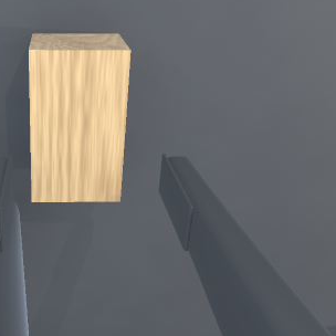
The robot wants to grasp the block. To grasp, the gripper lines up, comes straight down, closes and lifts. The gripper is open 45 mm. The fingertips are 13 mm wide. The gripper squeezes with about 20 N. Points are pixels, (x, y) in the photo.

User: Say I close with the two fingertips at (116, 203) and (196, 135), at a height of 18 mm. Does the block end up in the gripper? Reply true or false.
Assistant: false
